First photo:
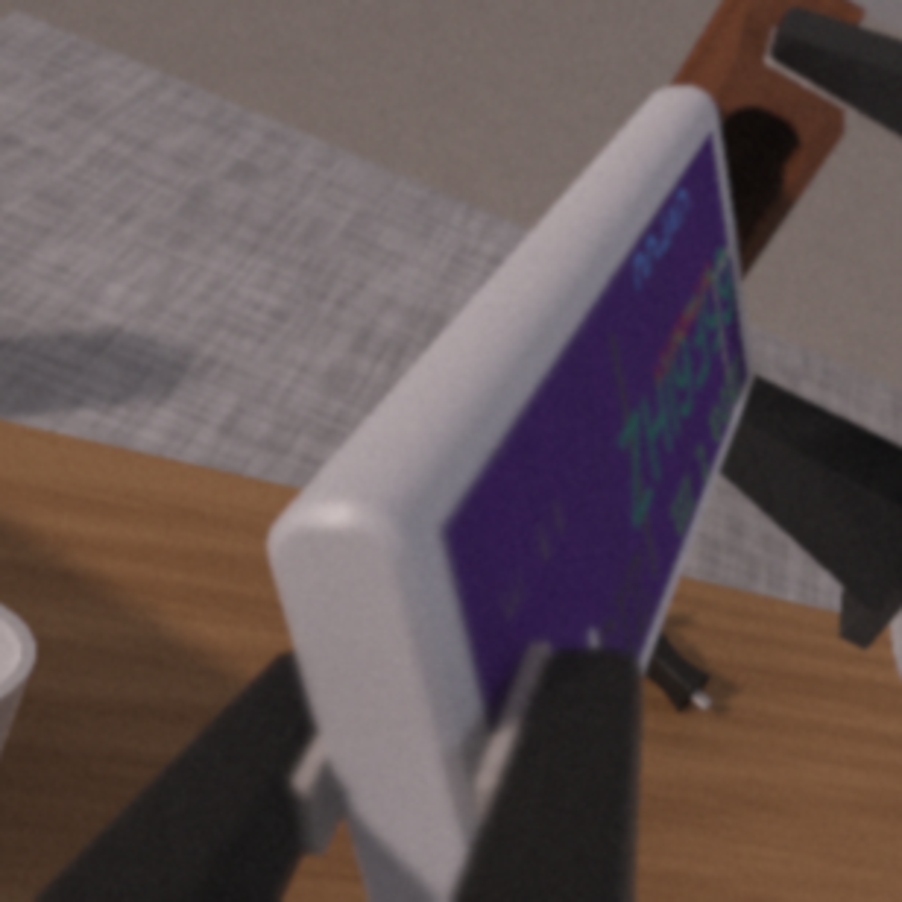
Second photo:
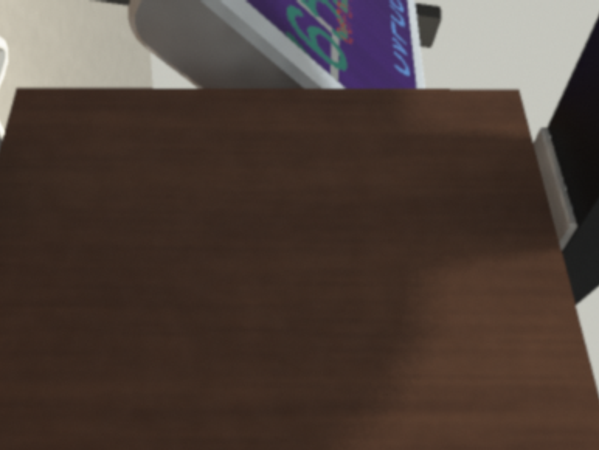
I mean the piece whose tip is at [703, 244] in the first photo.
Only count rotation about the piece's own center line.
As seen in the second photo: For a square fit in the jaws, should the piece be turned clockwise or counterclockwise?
counterclockwise
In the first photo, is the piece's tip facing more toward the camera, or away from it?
away
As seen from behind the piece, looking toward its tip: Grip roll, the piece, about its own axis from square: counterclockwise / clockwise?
counterclockwise
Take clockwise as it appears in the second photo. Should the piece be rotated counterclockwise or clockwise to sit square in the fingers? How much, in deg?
counterclockwise, 5.7 degrees
